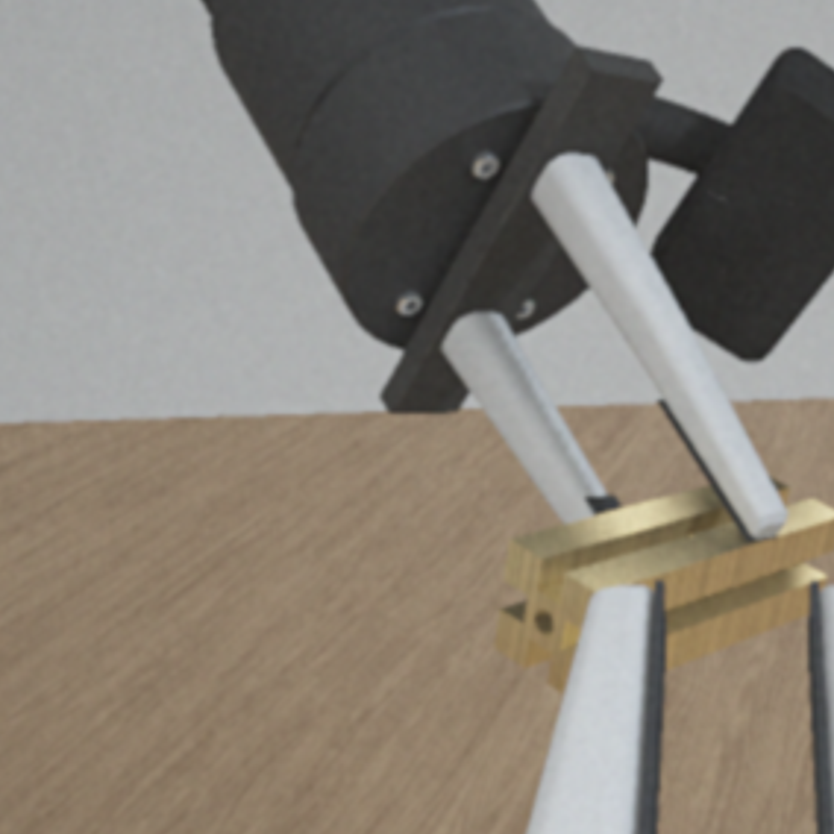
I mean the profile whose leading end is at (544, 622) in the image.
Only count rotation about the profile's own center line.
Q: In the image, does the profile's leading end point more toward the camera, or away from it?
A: Toward

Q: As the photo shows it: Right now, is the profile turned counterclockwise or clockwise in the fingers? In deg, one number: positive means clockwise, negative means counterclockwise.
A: -26

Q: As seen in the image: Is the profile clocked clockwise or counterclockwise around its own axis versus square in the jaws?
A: Counterclockwise

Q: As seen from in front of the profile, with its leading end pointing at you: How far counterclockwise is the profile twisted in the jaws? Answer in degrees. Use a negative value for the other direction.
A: 26
